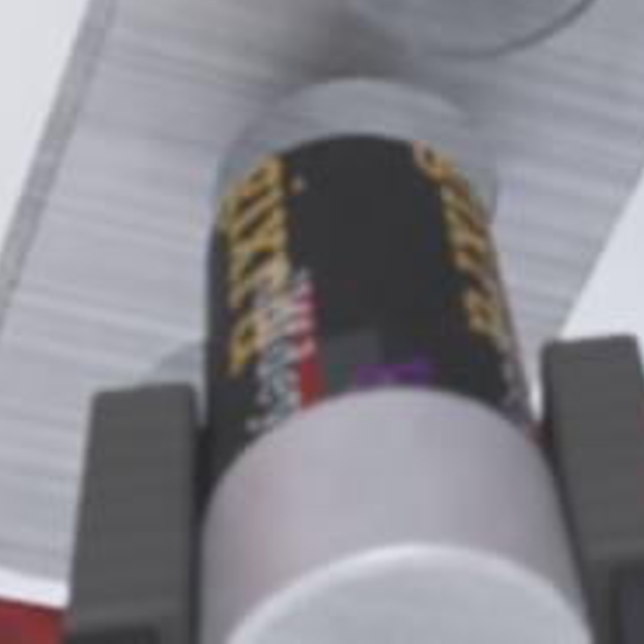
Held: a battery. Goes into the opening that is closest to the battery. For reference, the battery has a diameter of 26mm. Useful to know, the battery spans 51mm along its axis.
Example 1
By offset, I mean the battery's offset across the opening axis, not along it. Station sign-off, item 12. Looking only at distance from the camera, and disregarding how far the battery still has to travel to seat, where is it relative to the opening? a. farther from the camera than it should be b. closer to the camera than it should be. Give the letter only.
b
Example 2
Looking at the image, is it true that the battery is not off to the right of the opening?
Yes
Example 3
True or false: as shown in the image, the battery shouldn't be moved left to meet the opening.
True
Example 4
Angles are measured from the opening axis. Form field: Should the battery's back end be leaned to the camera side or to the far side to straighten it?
The back end should be leaned 4° to the far side.
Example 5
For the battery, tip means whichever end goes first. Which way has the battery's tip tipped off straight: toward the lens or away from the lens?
Away from the lens, by 4°.
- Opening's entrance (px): (356, 199)
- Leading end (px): (349, 254)
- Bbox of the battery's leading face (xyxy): [205, 131, 490, 370]
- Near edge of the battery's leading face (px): (340, 131)
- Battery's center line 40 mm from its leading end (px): (389, 591)
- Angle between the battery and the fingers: 4°
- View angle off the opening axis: 38°
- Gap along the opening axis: 8.8 mm
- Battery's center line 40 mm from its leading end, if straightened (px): (374, 623)
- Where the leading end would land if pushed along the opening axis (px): (345, 194)
